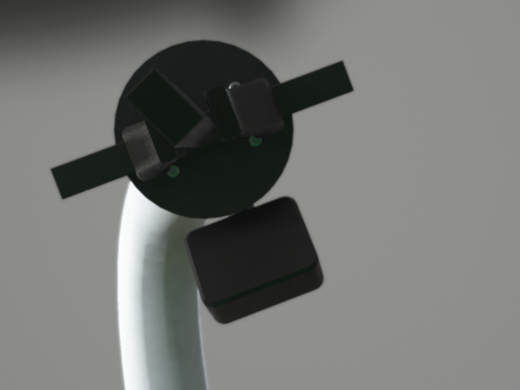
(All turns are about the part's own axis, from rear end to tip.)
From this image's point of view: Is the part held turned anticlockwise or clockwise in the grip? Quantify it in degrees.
24 deg anticlockwise
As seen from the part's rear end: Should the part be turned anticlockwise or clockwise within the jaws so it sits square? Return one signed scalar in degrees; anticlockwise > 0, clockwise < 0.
24
